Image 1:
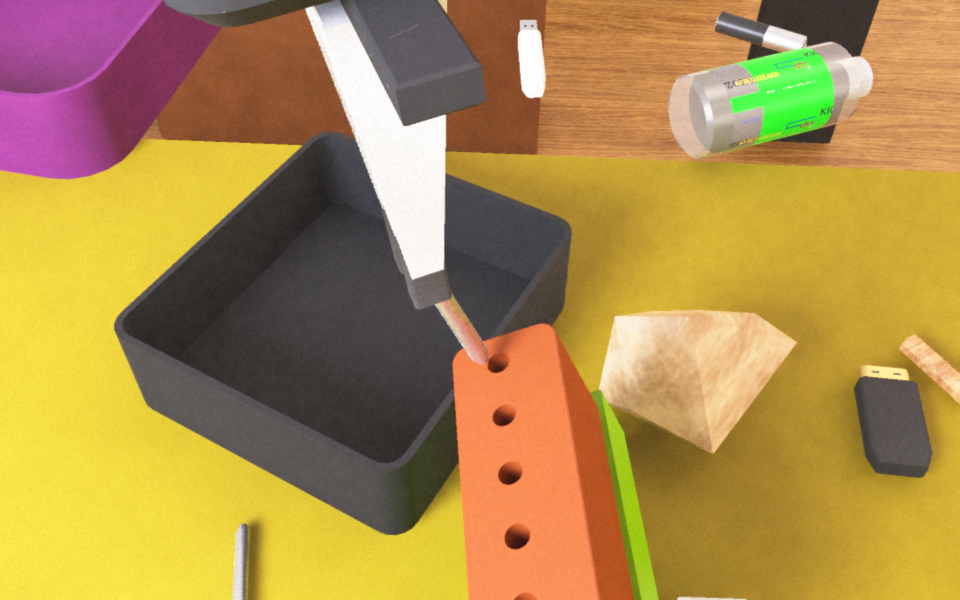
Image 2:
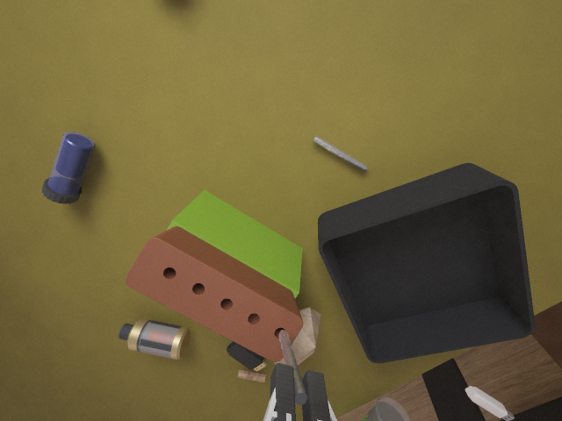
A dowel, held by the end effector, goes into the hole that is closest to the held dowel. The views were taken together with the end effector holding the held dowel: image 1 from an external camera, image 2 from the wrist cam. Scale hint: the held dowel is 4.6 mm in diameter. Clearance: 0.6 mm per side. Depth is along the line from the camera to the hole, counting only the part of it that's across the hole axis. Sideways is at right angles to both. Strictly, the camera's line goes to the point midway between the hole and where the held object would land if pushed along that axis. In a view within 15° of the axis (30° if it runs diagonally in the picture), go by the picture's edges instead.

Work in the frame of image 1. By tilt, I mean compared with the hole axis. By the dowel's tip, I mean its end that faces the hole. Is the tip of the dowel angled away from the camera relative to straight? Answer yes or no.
no

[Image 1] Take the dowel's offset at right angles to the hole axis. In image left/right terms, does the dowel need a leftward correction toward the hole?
No

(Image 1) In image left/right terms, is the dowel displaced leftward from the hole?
Yes

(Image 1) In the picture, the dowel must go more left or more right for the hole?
More right
